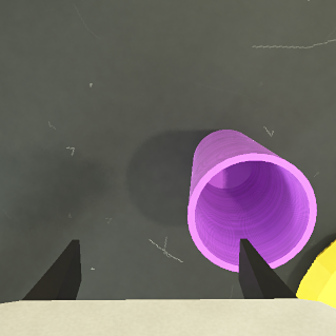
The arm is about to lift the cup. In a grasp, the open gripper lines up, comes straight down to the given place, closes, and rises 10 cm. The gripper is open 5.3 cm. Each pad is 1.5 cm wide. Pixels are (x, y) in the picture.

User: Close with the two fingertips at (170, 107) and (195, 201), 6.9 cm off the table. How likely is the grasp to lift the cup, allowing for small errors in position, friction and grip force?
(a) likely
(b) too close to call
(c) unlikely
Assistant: c
